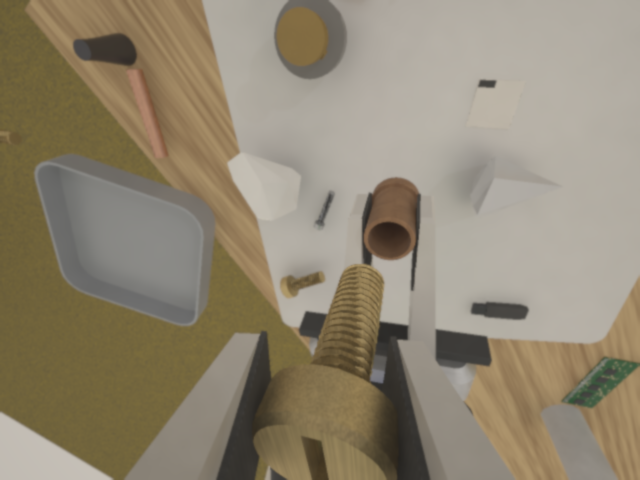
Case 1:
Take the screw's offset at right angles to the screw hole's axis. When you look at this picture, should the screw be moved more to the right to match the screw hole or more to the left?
right
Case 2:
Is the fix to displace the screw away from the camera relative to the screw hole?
No
